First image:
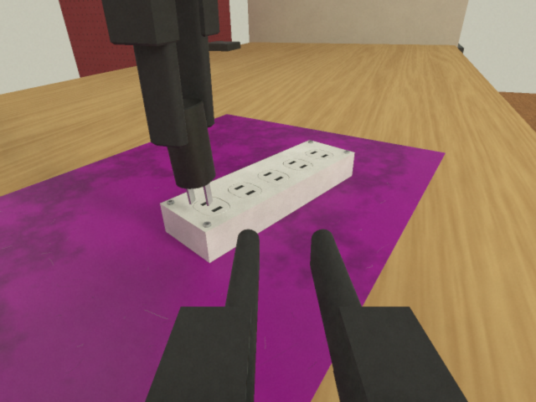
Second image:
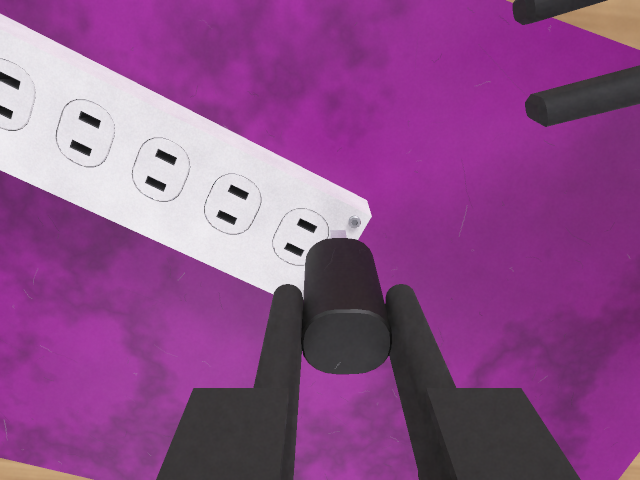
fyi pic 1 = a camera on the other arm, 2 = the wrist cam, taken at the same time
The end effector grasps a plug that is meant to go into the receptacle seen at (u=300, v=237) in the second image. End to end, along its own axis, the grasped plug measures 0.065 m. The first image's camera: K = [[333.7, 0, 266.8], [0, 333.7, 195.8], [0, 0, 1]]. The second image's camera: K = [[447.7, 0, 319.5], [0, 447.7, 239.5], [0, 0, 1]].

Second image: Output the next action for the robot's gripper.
Swing the plug's back end 4 degrees toward the viewer, pivoting on its tip. Roll it 27 degrees clockwise, as seen from its back end. Shift the plug 0.0159 m to the left and 0.0020 m away from the viewer. Then guide it straight in.
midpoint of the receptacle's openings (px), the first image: [211, 206]
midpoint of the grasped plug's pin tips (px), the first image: [201, 203]
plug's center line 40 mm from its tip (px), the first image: [189, 145]
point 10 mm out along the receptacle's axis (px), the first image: [210, 193]
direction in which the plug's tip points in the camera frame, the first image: [0.08, 0.87, 0.48]
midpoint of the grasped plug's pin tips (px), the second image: [337, 245]
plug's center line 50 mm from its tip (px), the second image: [343, 314]
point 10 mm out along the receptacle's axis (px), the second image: [299, 246]
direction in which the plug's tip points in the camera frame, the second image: [-0.01, -0.42, 0.91]
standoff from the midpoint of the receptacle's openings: 0.0115 m
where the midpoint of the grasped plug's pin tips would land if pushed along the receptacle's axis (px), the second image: [336, 235]
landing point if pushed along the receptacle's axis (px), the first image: [203, 218]

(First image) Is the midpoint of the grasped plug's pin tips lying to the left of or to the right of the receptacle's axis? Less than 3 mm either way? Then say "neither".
left

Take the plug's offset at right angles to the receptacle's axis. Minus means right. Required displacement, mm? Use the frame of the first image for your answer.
-6.6 mm

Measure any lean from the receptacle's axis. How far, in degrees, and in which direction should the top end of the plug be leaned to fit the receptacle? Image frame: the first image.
4° to the right

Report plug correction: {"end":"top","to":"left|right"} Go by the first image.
{"end":"top","to":"right"}
